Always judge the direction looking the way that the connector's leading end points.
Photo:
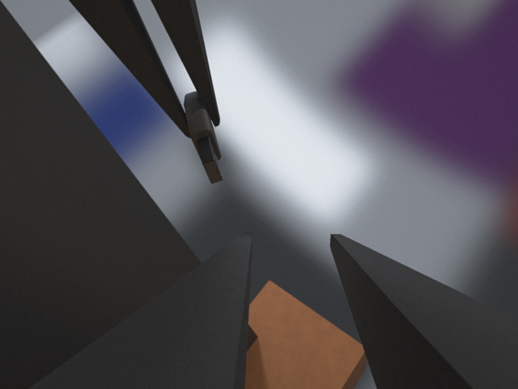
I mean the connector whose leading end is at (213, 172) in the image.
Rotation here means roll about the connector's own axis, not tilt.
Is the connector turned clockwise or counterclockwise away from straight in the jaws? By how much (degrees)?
10° counterclockwise
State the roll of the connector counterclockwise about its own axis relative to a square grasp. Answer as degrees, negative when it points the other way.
10
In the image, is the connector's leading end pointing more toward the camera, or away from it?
Toward
